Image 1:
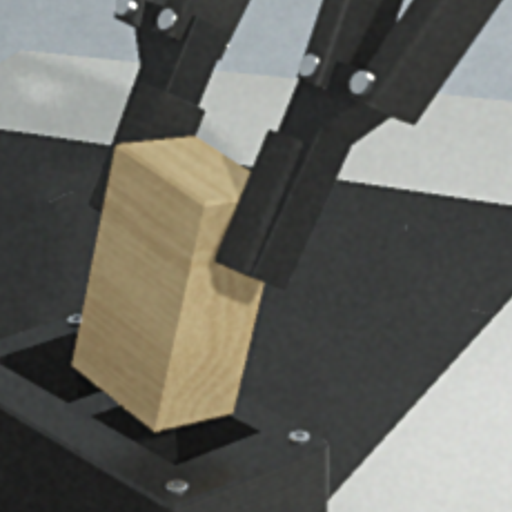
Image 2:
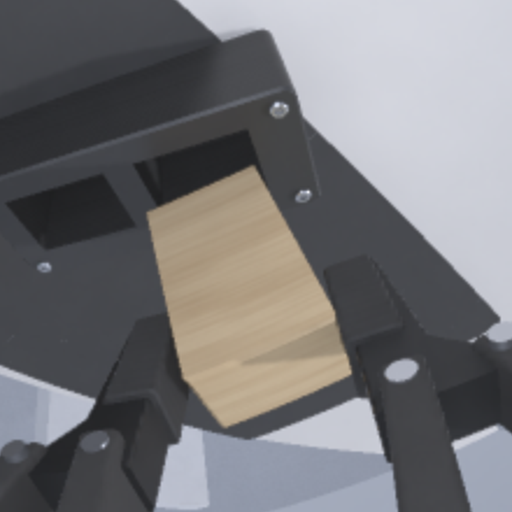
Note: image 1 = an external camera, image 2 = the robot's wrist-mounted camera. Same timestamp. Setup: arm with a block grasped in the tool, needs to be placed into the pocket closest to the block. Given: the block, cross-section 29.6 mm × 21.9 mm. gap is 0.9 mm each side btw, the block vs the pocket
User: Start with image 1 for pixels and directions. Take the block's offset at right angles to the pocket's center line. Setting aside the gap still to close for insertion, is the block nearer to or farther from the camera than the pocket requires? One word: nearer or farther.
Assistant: nearer

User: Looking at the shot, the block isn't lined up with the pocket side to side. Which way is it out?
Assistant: Left

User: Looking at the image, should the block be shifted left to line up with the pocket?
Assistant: No

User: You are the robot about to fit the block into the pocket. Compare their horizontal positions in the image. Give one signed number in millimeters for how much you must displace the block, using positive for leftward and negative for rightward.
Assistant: -5 mm

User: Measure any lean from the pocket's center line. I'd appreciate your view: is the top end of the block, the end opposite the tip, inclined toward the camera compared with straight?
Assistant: Yes

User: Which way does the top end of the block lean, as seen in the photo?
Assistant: Right
